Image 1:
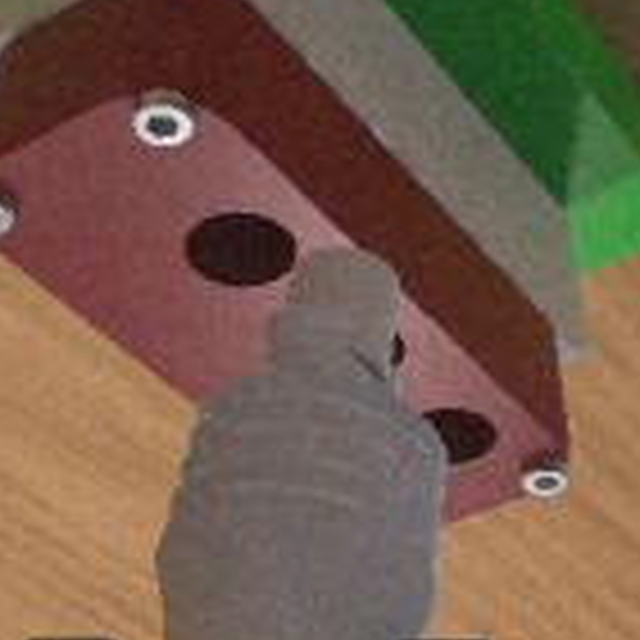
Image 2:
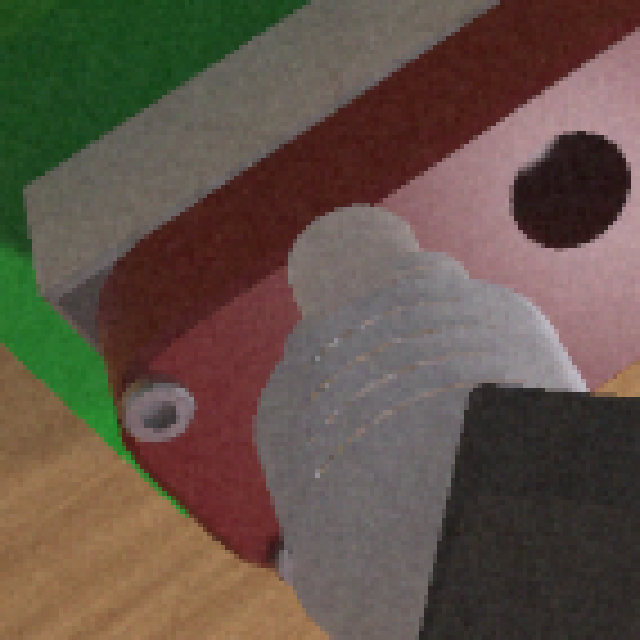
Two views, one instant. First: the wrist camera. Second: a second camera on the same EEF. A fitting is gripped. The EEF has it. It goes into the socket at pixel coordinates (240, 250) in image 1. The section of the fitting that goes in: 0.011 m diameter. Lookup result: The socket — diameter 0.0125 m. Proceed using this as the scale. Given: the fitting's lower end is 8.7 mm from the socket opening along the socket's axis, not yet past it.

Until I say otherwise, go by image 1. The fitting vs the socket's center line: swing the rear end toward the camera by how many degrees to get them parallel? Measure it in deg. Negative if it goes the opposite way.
+1
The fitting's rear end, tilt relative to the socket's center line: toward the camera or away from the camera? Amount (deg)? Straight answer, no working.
Away, 1 deg
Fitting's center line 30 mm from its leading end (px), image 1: [299, 553]
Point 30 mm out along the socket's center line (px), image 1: [223, 498]
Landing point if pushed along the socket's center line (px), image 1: [346, 215]
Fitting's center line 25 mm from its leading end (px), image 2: [436, 454]
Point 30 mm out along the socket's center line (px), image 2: [485, 503]
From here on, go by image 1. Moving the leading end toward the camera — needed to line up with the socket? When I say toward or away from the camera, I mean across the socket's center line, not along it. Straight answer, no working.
No
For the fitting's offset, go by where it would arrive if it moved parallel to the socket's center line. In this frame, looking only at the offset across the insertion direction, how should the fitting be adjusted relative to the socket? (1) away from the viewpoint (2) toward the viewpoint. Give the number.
1
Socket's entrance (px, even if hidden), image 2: [385, 318]
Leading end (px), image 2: [351, 257]
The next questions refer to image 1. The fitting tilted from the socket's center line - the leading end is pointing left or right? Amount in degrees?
Right, 8 deg
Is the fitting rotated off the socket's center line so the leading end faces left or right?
Right
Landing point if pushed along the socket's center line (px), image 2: [328, 214]
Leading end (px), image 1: [346, 280]
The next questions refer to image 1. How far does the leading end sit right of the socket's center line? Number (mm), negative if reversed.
+11.1
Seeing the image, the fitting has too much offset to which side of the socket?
The right
